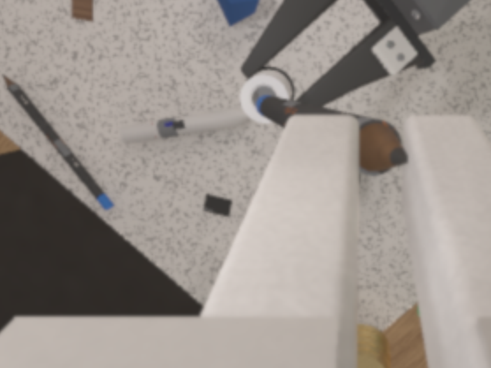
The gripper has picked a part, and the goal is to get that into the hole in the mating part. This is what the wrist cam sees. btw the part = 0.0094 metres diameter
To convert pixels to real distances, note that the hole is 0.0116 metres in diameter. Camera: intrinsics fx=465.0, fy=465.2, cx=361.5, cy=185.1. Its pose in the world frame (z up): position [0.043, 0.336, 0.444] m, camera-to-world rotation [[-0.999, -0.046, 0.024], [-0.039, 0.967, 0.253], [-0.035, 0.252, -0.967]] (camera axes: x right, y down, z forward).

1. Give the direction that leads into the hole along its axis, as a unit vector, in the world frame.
[0.12, -0.08, -0.99]

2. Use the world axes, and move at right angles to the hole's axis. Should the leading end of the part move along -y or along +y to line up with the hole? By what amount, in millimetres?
0.9 mm -y

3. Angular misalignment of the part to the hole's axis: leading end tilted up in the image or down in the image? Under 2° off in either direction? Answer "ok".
down

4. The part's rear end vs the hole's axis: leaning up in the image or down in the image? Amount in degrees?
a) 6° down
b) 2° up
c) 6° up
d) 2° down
c

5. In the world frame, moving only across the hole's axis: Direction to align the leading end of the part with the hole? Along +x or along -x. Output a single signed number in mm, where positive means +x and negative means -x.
+2.2

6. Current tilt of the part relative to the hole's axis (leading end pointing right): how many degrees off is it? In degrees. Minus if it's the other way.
-14

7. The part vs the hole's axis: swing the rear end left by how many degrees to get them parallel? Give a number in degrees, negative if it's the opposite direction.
+14

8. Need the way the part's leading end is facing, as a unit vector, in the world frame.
[0.36, 0.04, -0.93]
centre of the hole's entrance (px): (264, 99)
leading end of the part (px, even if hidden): (266, 105)
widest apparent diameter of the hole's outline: 27 px
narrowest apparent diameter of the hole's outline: 25 px
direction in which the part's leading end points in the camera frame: [-0.33, -0.21, 0.92]

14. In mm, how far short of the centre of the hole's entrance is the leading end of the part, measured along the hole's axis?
Can't tell exactly from nearly end-on: roughly 9 to 32 mm. A side view would settle it.
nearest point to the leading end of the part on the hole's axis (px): (261, 103)
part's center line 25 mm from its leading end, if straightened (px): (259, 117)
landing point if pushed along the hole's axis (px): (269, 101)
